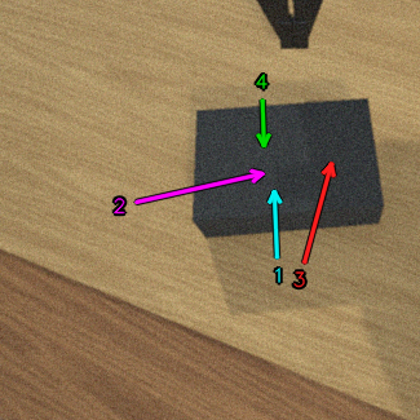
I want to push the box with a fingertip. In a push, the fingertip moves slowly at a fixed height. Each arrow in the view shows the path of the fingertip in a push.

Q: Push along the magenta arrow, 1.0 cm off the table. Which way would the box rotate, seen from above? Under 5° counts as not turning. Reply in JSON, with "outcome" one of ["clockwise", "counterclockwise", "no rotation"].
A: {"outcome": "no rotation"}
